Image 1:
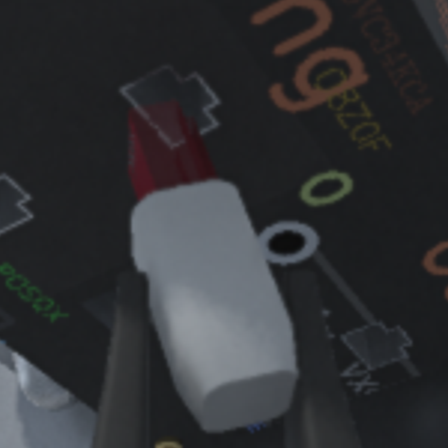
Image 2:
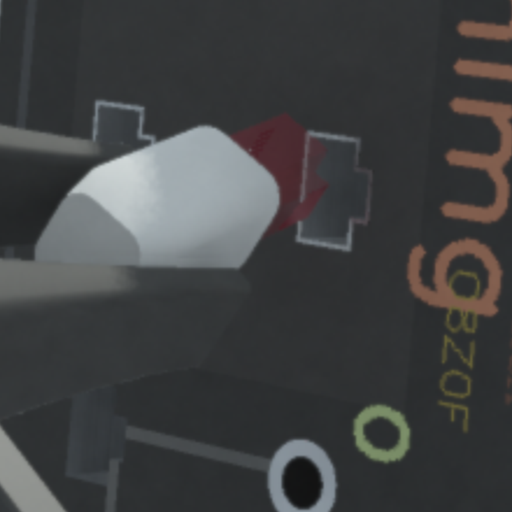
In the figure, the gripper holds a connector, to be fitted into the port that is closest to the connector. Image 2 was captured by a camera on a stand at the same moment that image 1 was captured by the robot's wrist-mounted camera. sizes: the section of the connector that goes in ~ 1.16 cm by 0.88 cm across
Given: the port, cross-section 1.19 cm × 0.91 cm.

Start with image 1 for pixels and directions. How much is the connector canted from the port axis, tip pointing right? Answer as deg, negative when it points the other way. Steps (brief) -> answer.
Tip at (151, 135)
30 mm back along its center line: (217, 316)
If it were straight, that would be at (152, 315)
The difference has a component of 65.8 px right
At about 8.59 px/mm, that's 65.8 / 8.59 = 7.7 mm
Its back end leans asin(7.7 / 30) = 15° that way, so its tip points left
Final answer: -15

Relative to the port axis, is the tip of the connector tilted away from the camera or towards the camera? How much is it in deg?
Towards, 3°

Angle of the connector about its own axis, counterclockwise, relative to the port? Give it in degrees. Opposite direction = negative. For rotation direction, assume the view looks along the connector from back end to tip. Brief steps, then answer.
Across its tip, its midline runs from (119, 141) to (183, 129)
Matched to the port, that would run from (125, 153) to (179, 116)
So it's rolled about 34° clockwise
Final answer: -34
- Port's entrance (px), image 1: (170, 107)
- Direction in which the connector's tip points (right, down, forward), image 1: [-0.26, -0.82, 0.51]
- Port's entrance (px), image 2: (328, 190)
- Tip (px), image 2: (283, 169)
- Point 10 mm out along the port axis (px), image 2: (273, 191)
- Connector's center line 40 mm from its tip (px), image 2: (96, 250)
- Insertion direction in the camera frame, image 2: [0.67, 0.06, 0.74]
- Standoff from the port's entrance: 6.6 mm
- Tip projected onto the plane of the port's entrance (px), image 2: (319, 169)
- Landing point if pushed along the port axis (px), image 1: (151, 101)

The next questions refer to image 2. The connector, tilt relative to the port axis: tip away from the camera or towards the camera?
Away
